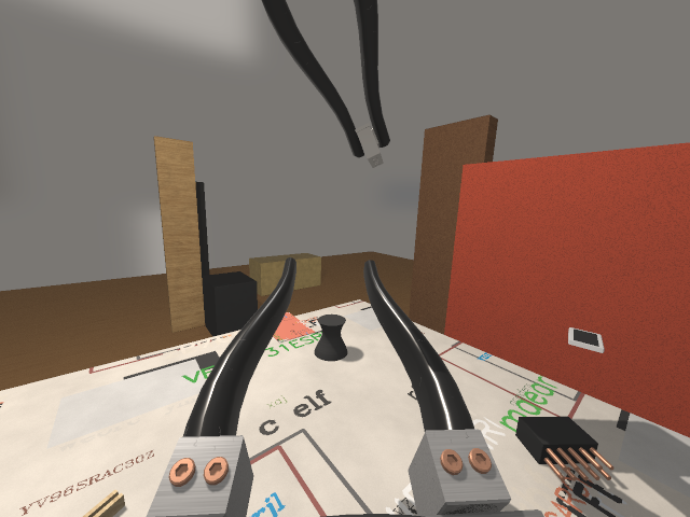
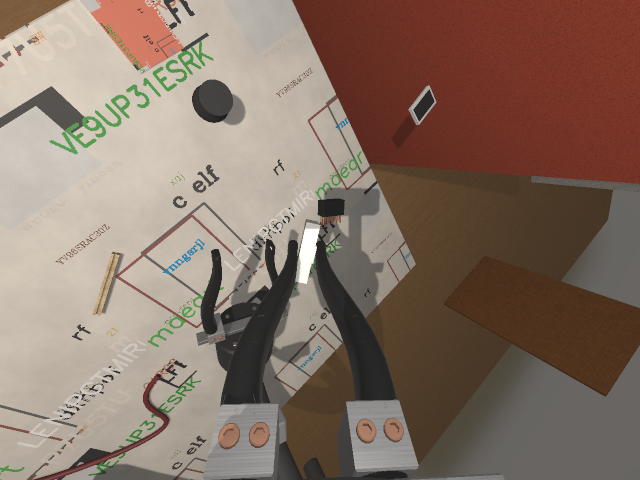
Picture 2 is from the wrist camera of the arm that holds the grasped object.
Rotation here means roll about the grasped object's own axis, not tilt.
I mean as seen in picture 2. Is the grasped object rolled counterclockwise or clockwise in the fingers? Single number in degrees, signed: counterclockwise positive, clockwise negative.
-10

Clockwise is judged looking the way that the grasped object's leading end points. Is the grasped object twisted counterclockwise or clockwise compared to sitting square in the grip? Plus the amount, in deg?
clockwise, 10°

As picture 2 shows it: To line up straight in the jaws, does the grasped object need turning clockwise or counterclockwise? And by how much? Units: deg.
counterclockwise, 10°
